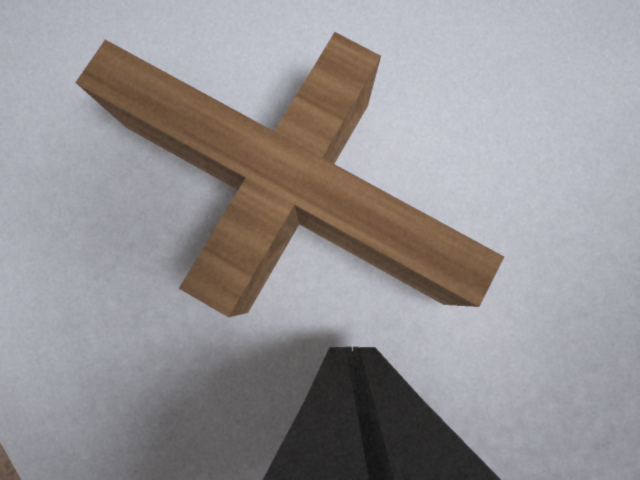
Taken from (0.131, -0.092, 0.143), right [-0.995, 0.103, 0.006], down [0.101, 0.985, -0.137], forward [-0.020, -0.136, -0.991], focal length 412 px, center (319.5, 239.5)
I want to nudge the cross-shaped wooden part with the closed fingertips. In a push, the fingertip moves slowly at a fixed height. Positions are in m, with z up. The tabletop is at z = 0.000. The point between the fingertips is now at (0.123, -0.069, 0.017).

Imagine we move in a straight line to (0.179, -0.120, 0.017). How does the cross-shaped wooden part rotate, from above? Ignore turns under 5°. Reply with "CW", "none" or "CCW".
CW

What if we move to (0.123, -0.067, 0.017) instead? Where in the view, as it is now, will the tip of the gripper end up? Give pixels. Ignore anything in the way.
(352, 379)

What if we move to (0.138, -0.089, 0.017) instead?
(296, 310)
